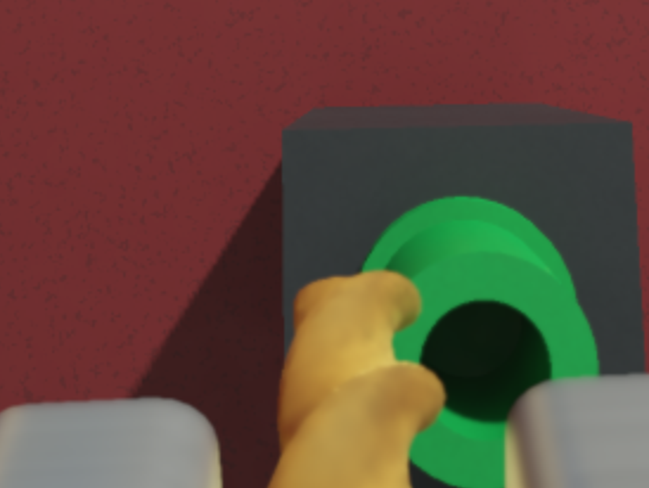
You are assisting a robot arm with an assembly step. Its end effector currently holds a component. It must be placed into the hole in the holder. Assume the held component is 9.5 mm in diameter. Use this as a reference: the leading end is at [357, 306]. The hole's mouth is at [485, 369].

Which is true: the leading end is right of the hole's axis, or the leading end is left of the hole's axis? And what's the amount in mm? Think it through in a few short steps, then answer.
Leading end at [357, 306], hole at [485, 369]
Gap along the axis ≈ 16.4 mm
Pushed straight in, it lands at [359, 274]
Its miss has a component of 125.6 px left
Scale that way ≈ 11.56 px/mm
Offset = 125.6 / 11.56 = 10.9 mm
Final answer: left, 10.9 mm
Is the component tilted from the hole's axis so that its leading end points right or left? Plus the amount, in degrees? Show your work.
Leading end at [357, 306]
30 mm back along its center line: [362, 433]
If it were straight, that would be at [351, 403]
The difference has a component of 10.6 px right
At about 18.72 px/mm, that's 10.6 / 18.72 = 0.6 mm
Its tail end leans asin(0.6 / 30) = 1° that way, so its leading end points left
Final answer: left, 1°
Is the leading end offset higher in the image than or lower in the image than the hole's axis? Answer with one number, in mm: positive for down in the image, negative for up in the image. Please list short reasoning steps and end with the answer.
Leading end at [357, 306], hole at [485, 369]
Gap along the axis ≈ 16.4 mm
Pushed straight in, it lands at [359, 274]
Its miss has a component of 95.2 px up in the image
Scale that way ≈ 12.18 px/mm
Offset = 95.2 / 12.18 = 7.8 mm
Final answer: -7.8
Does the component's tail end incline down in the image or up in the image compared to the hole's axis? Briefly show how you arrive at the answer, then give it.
Leading end at [357, 306]
30 mm back along its center line: [362, 433]
If it were straight, that would be at [351, 403]
The difference has a component of 30.6 px down in the image
At about 19.97 px/mm, that's 30.6 / 19.97 = 1.5 mm
Its tail end leans asin(1.5 / 30) = 3° that way, so its leading end points up in the image
Final answer: down
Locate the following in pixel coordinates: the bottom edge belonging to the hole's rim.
[486, 440]
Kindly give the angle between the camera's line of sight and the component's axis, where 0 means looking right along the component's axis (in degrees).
12°
